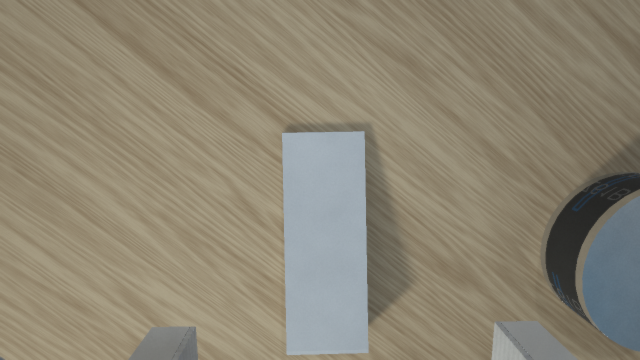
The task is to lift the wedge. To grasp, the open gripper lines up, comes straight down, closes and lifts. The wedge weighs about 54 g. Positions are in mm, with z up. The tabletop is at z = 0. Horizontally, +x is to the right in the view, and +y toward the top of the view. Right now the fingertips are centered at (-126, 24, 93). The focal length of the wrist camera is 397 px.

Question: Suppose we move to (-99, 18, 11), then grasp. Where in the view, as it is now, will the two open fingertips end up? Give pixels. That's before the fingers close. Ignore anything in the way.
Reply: (294, 269) and (473, 267)

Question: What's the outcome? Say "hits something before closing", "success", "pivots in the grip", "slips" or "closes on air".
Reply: hits something before closing
